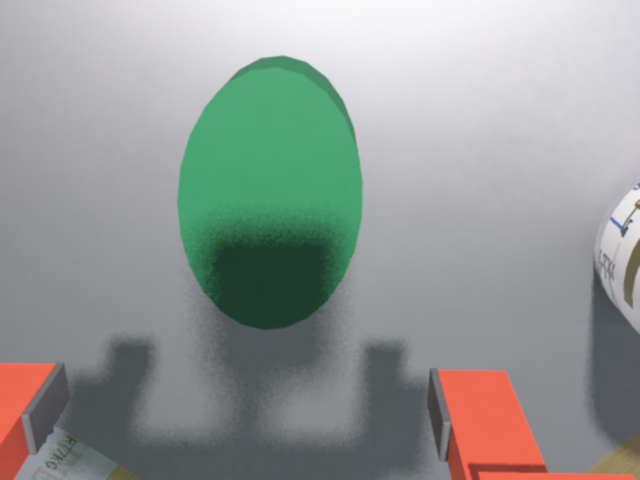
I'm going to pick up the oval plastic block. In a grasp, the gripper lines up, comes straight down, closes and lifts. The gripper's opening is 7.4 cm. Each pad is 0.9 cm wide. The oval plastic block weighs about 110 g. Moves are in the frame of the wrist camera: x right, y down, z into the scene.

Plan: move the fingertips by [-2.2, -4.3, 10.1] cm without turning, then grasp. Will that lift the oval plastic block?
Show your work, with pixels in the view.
Open fingertips: [115, 199] and [319, 202]
Their height above the table: 1.1 cm
Way in: a finger hits the oval plastic block at [320, 210].
Answer: No

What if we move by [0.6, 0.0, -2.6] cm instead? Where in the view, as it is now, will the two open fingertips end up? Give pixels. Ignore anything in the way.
[43, 413] and [491, 421]

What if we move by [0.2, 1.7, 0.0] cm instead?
[79, 464] and [440, 470]

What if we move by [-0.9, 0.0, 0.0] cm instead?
[23, 382] and [383, 387]

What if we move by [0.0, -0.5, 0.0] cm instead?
[68, 353] and [428, 358]
